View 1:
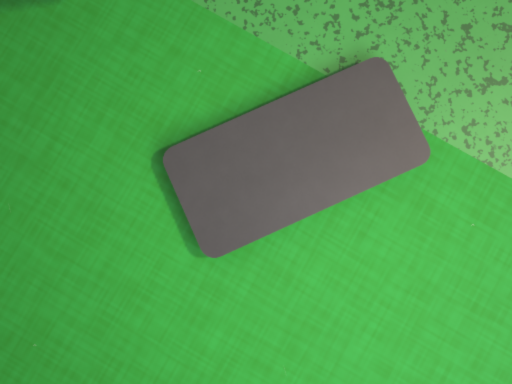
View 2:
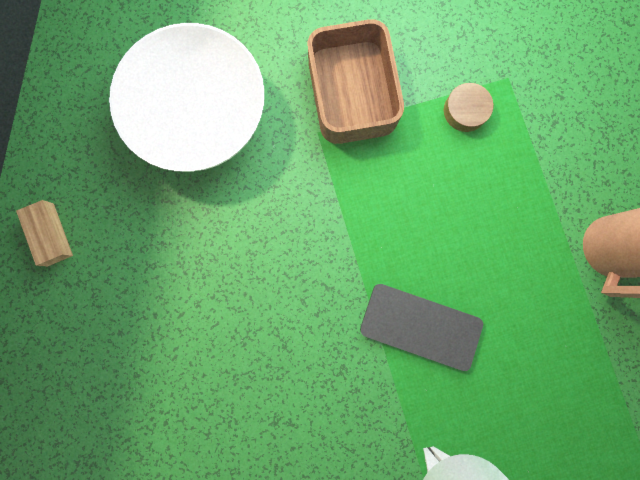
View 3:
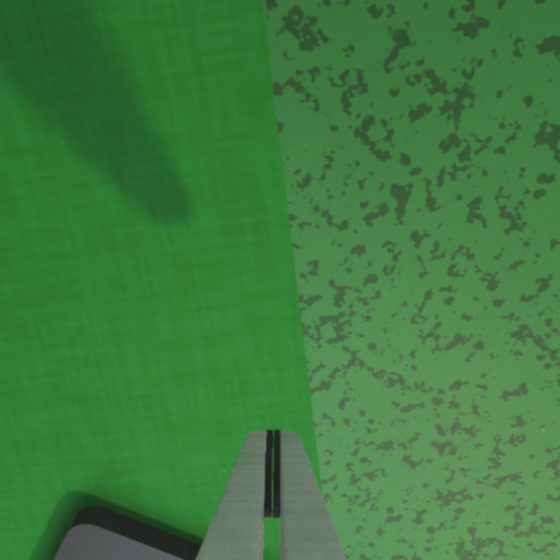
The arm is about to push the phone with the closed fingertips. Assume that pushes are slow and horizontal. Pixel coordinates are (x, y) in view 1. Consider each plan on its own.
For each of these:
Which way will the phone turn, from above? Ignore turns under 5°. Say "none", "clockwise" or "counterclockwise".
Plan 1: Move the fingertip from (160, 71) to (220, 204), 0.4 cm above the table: counterclockwise
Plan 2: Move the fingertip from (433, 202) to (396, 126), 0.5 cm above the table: counterclockwise
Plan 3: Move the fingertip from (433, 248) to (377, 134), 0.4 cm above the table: counterclockwise
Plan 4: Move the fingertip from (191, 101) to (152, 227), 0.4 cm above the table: counterclockwise
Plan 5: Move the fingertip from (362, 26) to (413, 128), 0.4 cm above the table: clockwise
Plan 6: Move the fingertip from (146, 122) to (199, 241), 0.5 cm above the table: counterclockwise
